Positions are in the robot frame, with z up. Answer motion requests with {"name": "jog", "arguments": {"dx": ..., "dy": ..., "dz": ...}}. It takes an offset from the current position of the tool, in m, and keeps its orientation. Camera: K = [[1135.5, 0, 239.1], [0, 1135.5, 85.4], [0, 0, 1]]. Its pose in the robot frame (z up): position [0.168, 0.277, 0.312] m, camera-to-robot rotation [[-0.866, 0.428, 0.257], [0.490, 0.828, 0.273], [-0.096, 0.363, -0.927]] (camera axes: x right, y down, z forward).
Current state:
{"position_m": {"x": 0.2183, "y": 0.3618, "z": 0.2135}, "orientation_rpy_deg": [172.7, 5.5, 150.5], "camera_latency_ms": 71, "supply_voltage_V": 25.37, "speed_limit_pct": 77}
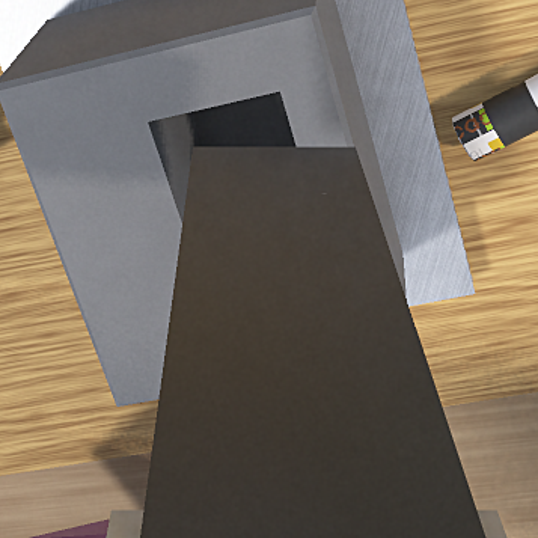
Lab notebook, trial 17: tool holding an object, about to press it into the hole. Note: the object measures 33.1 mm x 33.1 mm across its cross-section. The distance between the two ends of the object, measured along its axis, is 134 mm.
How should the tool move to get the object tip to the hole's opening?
{"name": "jog", "arguments": {"dx": 0.0149, "dy": 0.0003, "dz": -0.0414}}
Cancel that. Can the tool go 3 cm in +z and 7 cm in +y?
{"name": "jog", "arguments": {"dx": 0.0000, "dy": 0.0700, "dz": 0.0300}}
